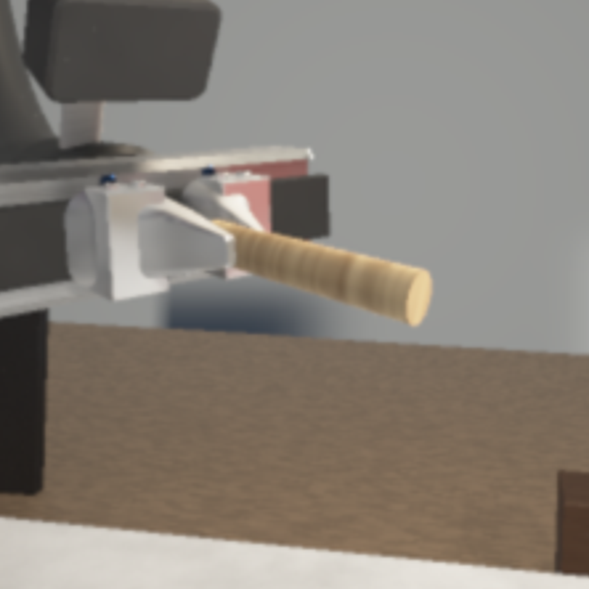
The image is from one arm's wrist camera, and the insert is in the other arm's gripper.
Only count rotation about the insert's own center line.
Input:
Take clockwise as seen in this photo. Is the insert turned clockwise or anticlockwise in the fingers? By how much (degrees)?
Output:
18° clockwise

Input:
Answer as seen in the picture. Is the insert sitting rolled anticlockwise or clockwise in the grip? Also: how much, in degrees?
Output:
18° clockwise
